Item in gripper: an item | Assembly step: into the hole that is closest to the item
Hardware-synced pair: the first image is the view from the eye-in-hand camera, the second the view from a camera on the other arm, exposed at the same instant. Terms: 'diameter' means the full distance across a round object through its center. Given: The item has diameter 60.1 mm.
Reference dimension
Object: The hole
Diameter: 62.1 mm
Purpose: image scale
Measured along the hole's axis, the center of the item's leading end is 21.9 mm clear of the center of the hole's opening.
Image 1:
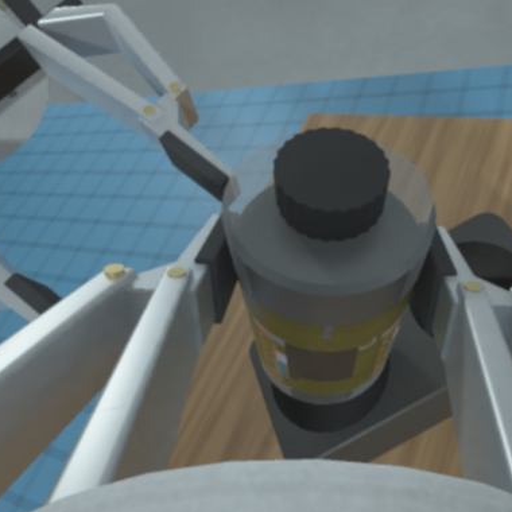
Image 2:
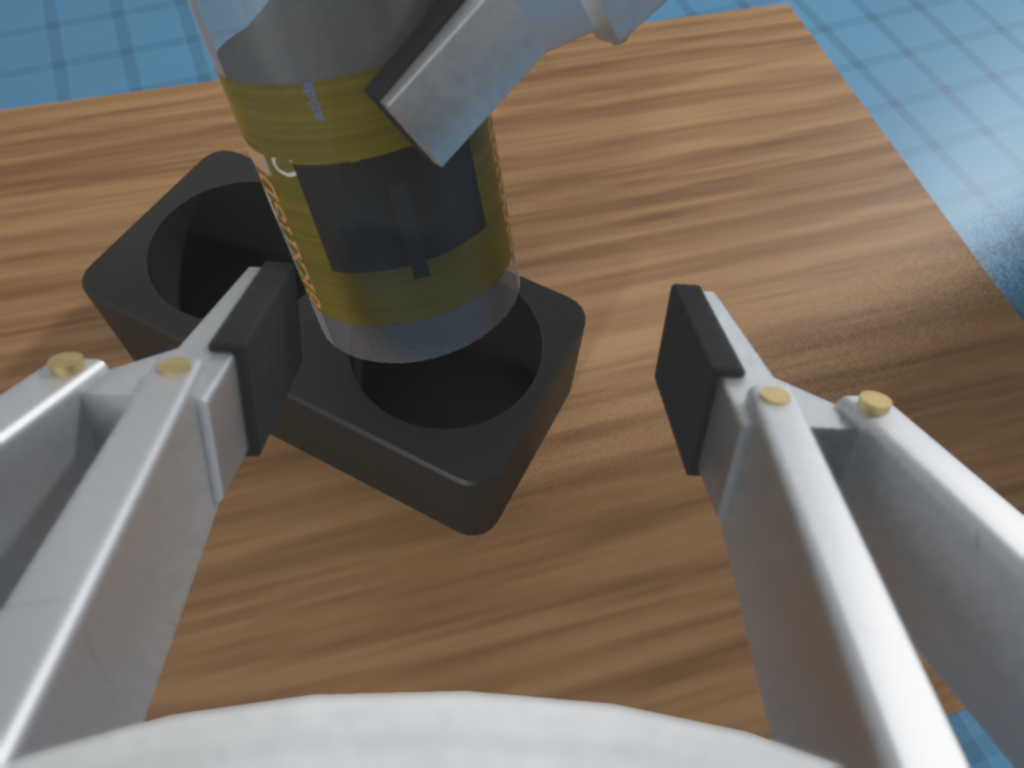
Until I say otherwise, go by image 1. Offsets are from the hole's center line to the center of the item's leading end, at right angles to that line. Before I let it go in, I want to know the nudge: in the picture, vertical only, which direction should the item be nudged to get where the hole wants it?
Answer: Down

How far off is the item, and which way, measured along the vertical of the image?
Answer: 5 mm toward the top

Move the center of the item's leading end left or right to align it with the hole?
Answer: Left

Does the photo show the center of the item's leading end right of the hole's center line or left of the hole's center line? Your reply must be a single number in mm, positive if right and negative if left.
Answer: 5

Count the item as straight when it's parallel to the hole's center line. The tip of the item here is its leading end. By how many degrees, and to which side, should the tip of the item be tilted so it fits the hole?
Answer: 19.7° to the right

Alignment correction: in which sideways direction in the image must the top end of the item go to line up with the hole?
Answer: Left
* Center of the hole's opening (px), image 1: (328, 369)
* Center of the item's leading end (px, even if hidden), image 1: (323, 341)
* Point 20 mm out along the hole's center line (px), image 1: (315, 353)
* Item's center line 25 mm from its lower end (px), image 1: (325, 316)
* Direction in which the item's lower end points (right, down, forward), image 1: [-0.06, 0.52, 0.85]
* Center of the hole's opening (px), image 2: (446, 343)
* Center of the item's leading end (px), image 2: (421, 299)
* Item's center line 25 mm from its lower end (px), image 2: (400, 227)
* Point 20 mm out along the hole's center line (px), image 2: (444, 306)
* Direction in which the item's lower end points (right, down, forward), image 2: [0.15, 0.72, 0.68]
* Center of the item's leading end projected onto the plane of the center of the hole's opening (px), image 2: (425, 340)
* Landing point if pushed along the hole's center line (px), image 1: (337, 358)

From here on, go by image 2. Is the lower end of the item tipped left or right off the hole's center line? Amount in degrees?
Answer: 9.2° right

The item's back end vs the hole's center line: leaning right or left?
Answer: Left
